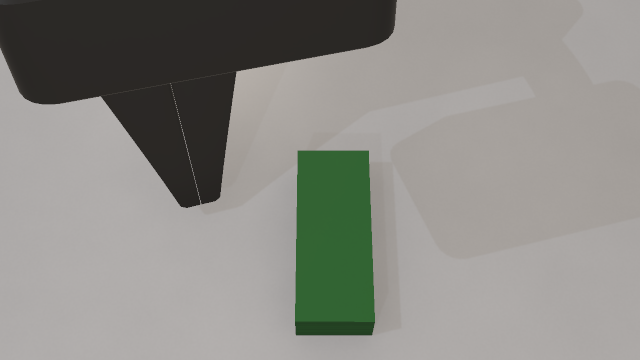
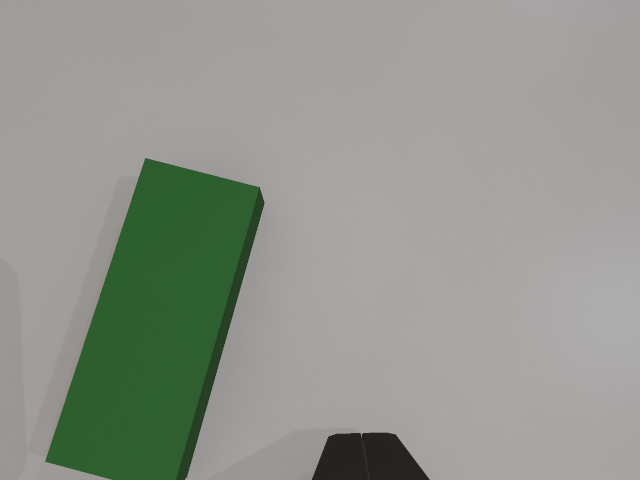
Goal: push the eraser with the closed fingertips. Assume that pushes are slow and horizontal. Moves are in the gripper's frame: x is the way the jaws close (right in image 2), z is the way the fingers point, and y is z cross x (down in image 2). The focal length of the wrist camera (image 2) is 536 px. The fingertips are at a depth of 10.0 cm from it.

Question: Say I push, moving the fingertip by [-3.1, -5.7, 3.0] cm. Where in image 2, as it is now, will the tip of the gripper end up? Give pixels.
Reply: [201, 118]

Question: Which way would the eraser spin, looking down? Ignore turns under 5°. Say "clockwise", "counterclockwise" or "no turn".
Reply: counterclockwise
